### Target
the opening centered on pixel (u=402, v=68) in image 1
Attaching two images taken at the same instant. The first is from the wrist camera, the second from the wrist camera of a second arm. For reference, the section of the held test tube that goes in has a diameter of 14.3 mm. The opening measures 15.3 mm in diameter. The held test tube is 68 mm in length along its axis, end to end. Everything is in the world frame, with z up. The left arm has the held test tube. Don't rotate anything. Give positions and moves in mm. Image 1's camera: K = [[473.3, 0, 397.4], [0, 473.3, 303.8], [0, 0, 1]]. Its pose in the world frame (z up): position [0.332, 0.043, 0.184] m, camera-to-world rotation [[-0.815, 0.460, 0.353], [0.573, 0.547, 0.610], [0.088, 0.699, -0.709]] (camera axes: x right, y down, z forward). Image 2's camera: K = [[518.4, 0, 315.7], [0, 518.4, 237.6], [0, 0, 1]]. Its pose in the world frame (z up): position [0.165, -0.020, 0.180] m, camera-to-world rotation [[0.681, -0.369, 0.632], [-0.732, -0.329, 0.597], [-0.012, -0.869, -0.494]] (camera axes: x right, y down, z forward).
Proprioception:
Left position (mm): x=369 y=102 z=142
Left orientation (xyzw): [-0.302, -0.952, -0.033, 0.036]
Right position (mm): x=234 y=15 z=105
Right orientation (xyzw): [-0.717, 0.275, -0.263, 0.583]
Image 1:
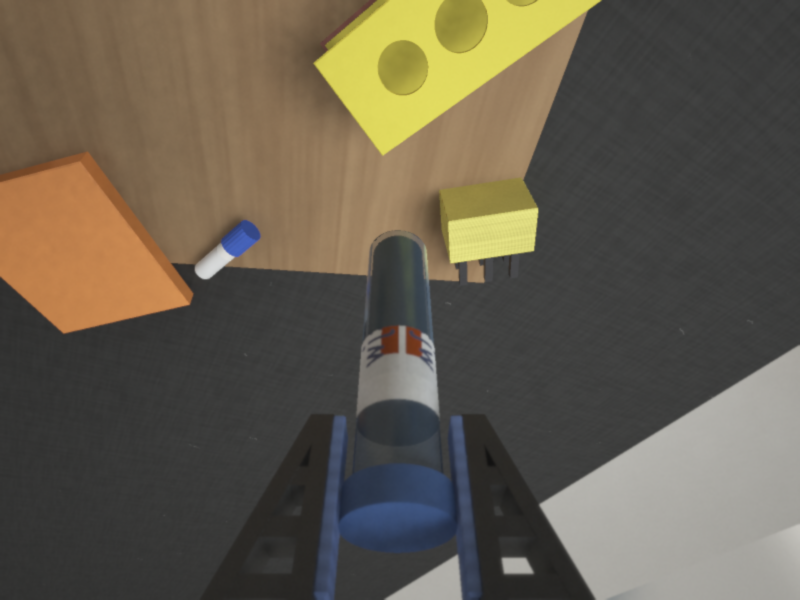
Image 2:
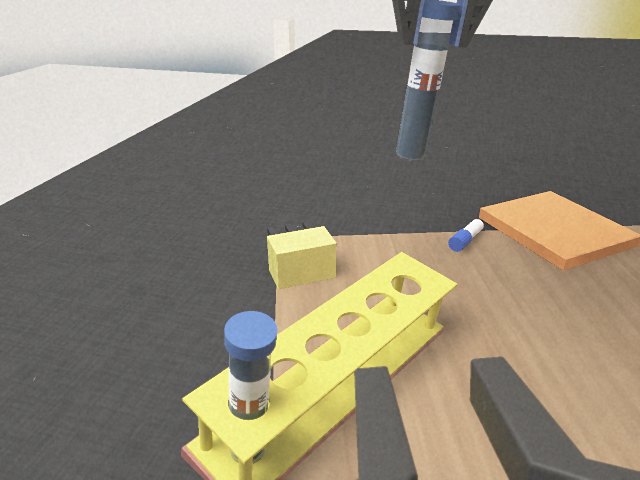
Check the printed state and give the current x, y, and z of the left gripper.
x=369 y=102 z=142

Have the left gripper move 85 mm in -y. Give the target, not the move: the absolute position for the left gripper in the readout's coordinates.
x=369 y=17 z=142

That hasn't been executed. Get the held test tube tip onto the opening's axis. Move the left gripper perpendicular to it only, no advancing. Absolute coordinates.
x=350 y=78 z=139
